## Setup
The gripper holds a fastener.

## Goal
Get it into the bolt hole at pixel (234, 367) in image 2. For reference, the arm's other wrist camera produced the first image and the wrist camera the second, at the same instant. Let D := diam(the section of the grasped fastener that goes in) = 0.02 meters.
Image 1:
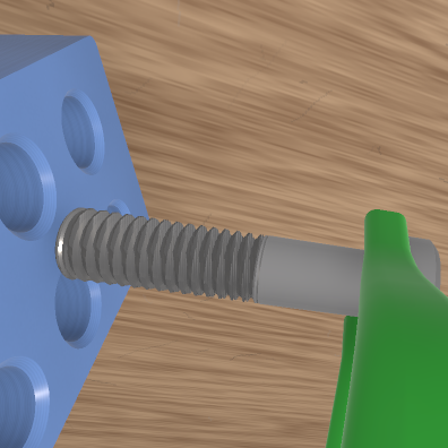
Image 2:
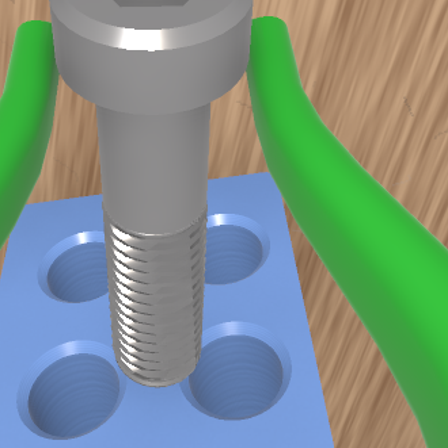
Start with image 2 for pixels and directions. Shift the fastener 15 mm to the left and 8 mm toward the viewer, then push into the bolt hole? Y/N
No. That move goes the wrong way. Tilt the fastener's rear end 8° to the left and 8° away from the viewer, pivoting on its tip. Shift the fastener 15 mm to the right and 8 mm toward the viewer. Then slide it straight in.
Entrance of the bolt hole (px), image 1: [80, 304]
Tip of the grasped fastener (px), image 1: [75, 242]
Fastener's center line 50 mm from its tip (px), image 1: [265, 269]
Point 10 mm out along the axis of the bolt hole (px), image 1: [118, 301]
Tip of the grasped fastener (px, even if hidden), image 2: [157, 347]
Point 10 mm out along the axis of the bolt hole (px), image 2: [228, 336]
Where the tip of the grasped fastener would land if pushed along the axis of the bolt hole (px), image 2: [158, 353]
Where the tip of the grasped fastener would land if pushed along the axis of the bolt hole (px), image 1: [67, 243]
